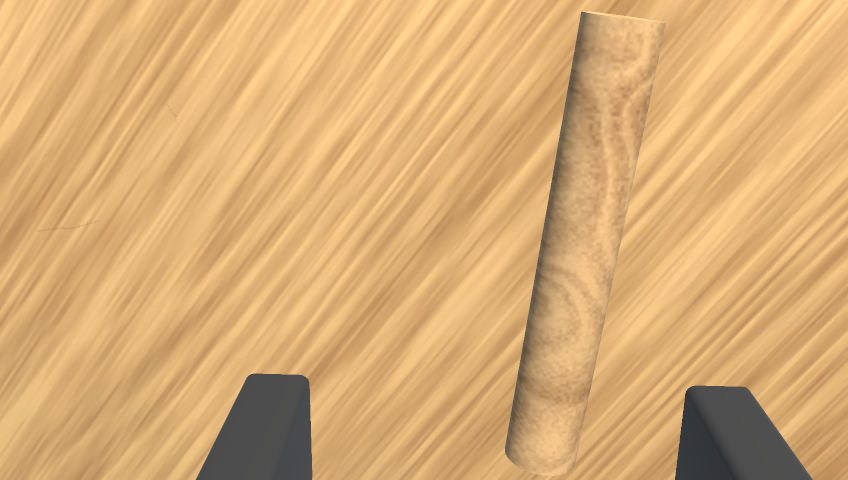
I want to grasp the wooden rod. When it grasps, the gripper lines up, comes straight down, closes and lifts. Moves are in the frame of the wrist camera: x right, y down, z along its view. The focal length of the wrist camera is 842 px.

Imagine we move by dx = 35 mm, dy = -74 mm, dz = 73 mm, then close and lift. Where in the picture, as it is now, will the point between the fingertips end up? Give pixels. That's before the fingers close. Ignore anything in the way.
[598, 104]

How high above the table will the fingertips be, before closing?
9 mm

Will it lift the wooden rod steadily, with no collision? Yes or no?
Yes
